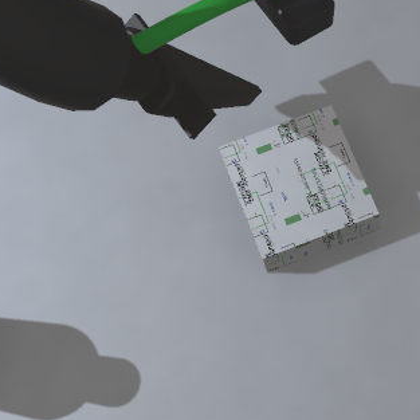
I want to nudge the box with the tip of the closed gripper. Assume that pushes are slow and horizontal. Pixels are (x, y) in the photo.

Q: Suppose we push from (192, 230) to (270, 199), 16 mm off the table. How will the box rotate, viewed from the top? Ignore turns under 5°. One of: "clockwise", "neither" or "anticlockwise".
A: neither
